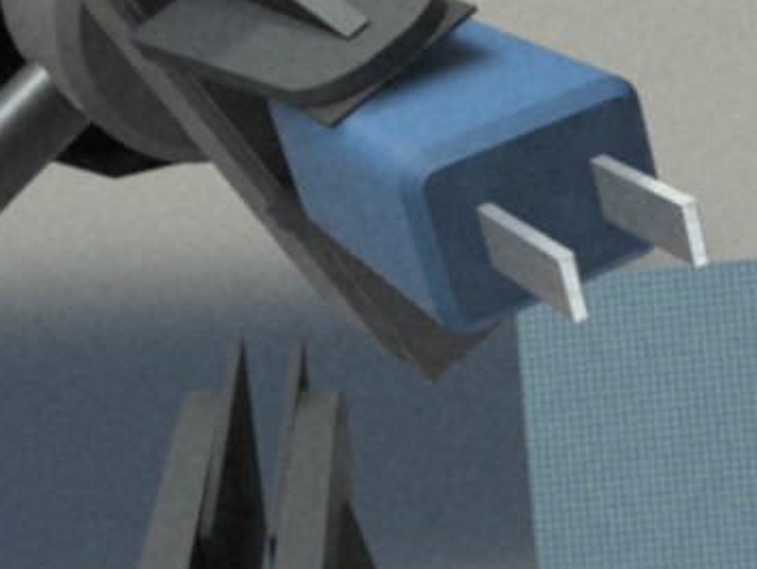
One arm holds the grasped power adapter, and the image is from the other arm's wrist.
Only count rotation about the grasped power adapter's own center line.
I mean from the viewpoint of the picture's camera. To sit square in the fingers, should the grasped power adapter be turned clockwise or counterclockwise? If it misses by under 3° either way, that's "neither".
counterclockwise
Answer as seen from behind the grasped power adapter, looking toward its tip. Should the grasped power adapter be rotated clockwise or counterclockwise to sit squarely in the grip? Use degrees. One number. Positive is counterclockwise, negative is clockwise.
-18
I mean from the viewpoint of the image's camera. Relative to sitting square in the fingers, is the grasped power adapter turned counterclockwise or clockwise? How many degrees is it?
clockwise, 18°
